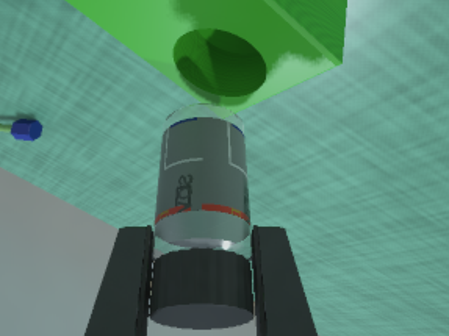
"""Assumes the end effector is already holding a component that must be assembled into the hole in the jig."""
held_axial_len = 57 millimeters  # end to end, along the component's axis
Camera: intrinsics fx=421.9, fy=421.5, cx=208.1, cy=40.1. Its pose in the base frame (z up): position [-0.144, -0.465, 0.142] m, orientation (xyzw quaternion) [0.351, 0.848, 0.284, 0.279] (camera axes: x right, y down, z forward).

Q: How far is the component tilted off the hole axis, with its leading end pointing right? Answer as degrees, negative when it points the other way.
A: -16
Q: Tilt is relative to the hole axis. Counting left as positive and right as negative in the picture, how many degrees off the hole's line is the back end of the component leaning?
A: -16°
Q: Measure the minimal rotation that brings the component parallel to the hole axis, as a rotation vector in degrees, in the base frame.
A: [13, 10, 0]
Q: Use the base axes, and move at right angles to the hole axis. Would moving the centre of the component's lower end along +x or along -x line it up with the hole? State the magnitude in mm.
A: 15 mm -x
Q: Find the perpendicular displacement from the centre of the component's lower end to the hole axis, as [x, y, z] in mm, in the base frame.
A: [-15.0, -9.6, 0.0]
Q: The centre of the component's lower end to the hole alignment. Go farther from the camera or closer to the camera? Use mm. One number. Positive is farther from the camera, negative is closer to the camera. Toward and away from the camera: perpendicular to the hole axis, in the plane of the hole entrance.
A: -18
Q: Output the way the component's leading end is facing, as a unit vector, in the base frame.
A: [0.17, -0.22, -0.96]
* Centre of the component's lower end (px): (203, 123)
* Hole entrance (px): (218, 65)
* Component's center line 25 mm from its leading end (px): (202, 193)
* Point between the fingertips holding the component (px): (202, 232)
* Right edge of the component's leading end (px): (236, 127)
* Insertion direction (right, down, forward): [0.27, -0.68, 0.68]
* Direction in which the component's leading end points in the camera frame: [0.00, -0.70, 0.71]
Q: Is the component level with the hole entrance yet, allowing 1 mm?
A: No
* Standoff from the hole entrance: 12 mm
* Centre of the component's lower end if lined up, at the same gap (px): (208, 93)
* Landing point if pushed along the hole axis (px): (213, 96)
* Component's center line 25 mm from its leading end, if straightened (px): (180, 190)
